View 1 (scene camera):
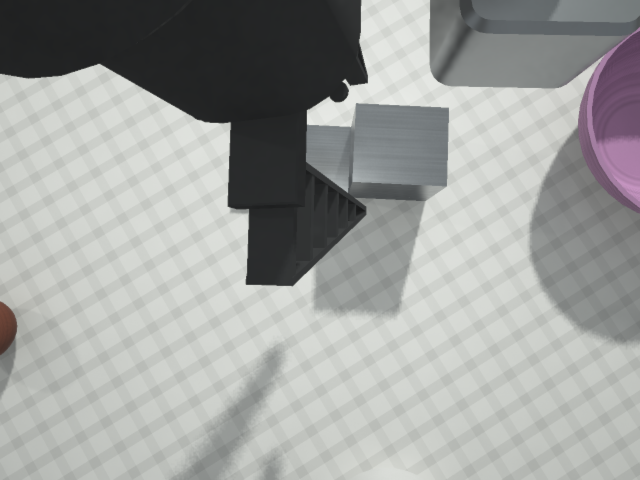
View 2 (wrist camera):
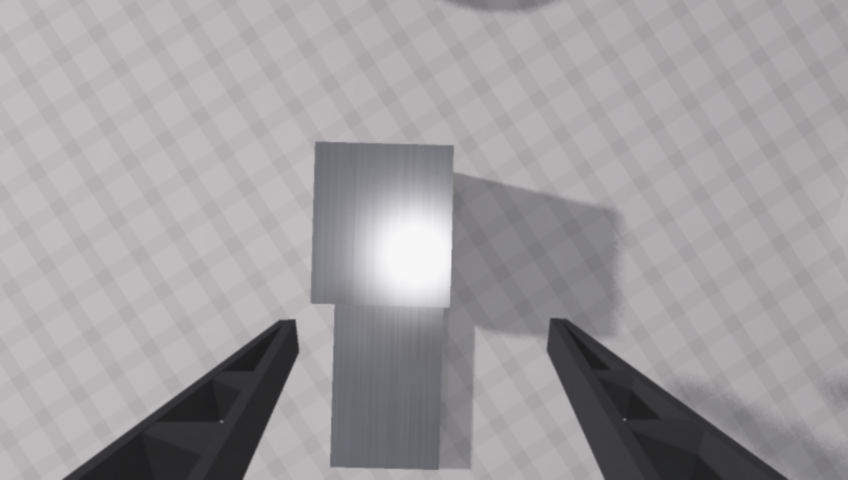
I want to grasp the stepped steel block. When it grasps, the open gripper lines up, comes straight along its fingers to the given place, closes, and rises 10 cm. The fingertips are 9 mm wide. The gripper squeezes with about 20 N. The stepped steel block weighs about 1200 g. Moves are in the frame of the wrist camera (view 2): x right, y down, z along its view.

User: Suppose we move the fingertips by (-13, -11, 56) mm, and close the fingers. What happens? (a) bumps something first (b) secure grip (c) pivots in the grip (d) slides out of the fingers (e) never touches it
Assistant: b
